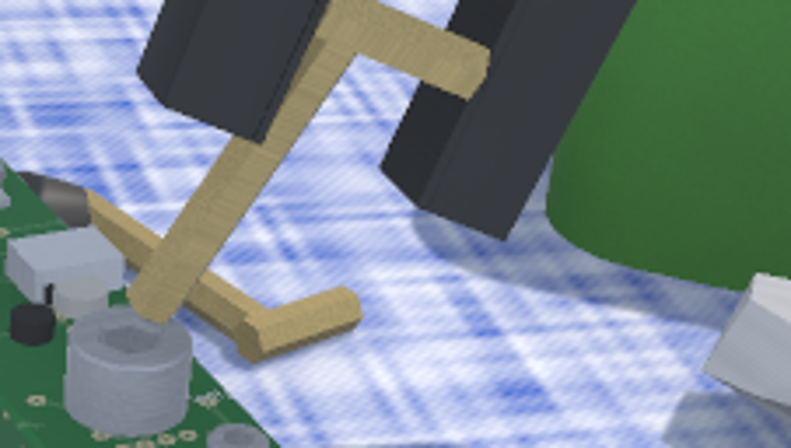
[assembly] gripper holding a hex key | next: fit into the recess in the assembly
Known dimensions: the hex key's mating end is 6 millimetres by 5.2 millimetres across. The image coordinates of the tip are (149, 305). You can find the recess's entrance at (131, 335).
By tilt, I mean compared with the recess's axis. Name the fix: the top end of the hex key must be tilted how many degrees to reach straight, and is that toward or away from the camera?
10 degrees away from the camera
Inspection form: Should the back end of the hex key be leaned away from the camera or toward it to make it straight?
The back end should be leaned 10° away from the camera.
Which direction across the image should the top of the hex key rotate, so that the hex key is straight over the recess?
Left
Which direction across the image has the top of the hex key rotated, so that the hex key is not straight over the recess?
Right
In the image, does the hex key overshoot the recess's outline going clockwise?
Yes.
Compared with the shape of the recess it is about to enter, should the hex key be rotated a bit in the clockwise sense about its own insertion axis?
No
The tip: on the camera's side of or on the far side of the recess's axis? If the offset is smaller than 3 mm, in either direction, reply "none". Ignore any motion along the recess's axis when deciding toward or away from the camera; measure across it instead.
none
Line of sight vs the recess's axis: 60 degrees
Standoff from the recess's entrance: 2.4 mm
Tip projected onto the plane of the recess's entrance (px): (147, 325)
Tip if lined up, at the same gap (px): (132, 315)
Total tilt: 26 degrees
